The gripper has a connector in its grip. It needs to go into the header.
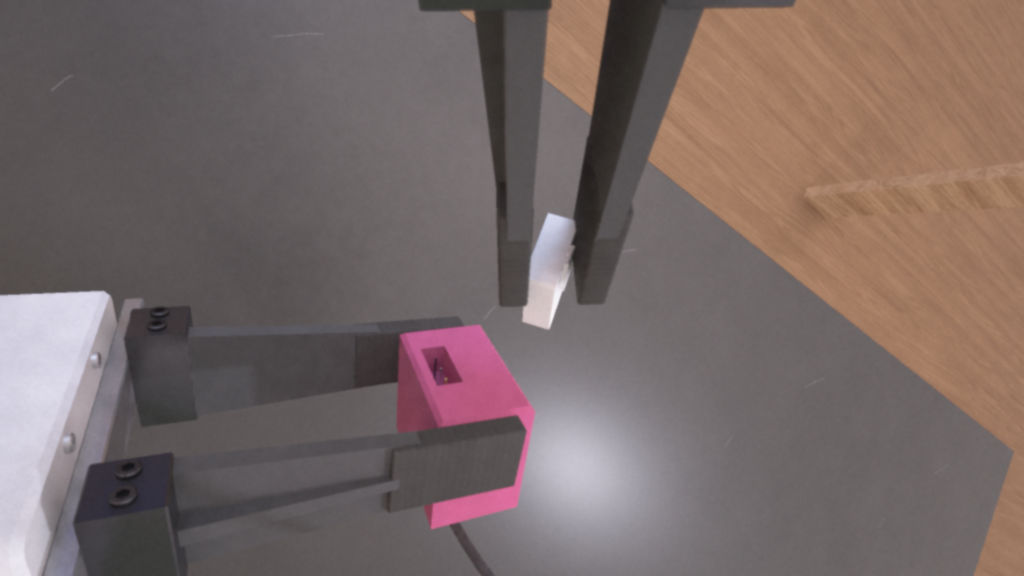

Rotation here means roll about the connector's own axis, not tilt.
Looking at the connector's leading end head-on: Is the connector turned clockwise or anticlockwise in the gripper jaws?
anticlockwise

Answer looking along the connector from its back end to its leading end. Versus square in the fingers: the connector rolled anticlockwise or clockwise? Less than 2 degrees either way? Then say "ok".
clockwise

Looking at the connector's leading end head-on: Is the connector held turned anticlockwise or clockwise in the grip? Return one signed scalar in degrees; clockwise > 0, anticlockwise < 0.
-21
